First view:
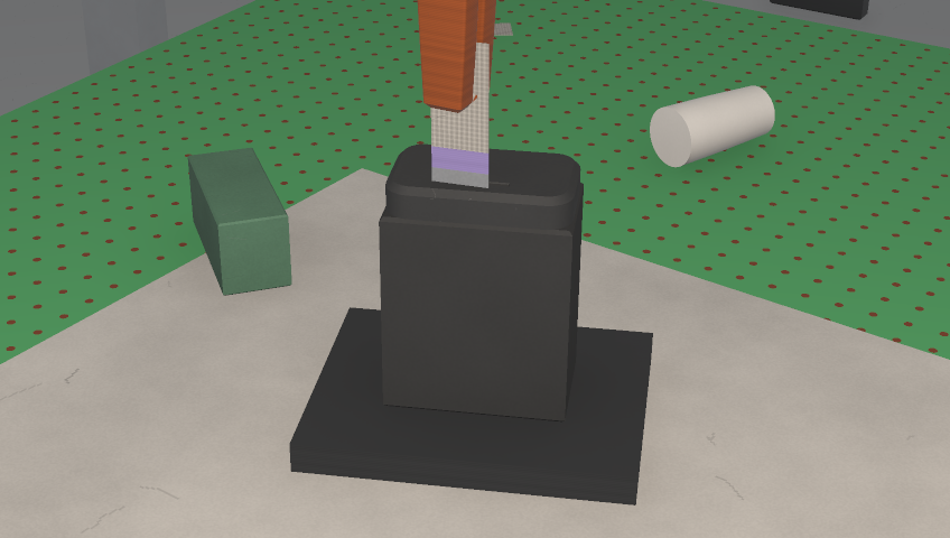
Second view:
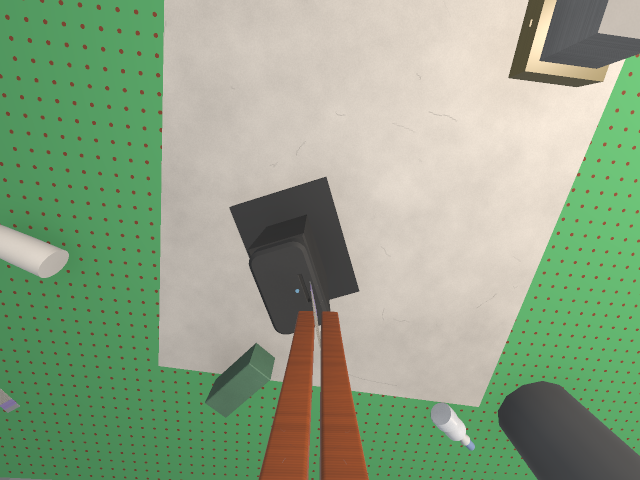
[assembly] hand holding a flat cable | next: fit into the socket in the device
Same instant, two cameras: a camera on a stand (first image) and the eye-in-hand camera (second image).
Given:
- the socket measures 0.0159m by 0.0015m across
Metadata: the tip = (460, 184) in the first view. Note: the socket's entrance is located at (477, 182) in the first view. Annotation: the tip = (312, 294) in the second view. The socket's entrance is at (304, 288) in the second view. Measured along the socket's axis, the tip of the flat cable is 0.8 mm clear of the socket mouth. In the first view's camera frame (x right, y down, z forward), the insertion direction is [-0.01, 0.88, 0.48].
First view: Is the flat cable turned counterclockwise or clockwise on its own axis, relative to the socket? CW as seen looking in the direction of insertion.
Clockwise
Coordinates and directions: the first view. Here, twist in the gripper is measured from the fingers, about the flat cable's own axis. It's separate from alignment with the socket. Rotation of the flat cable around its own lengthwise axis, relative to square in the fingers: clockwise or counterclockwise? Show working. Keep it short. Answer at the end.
Across its tip, its midline runs from (432, 180) to (487, 187)
Square in the fingers, that would run from (435, 177) to (485, 190)
So it's rolled about 12° counterclockwise
So: Counterclockwise
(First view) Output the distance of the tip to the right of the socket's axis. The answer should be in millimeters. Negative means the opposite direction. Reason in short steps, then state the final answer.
Tip at (460, 184), socket at (477, 182)
Gap along the axis ≈ 0.8 mm
Pushed straight in, it lands at (460, 186)
Its miss has a component of 17.3 px left
Scale that way ≈ 3.91 px/mm
Offset = 17.3 / 3.91 = 4.4 mm
So: -4.4
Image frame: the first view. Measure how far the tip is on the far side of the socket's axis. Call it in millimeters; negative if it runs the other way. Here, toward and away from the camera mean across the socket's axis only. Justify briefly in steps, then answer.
The first view: tip at (460, 184), socket at (477, 182)
The second view: tip at (312, 294), socket at (304, 288)
Let g be the gap along the axis, d the offset away from the first view's camera, and s the offset to the right in the first view
s ≈ -4.4 mm
In the first view it looks -0.4 mm out along the axis: 0.9 g + 0.43 d = -0.4
In the second view it looks 4.4 mm across the axis (right is positive): -0.86 d - 0.51 s = 4.4
Solving: g = 0.8 mm, d = -2.5 mm
So: -2.5
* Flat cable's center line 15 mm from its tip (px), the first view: (459, 131)
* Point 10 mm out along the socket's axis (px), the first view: (478, 147)
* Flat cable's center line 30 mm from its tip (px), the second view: (317, 328)
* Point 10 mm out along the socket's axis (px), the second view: (303, 298)
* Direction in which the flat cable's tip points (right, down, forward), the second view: [-0.08, -0.24, 0.97]
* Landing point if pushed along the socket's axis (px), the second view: (312, 293)
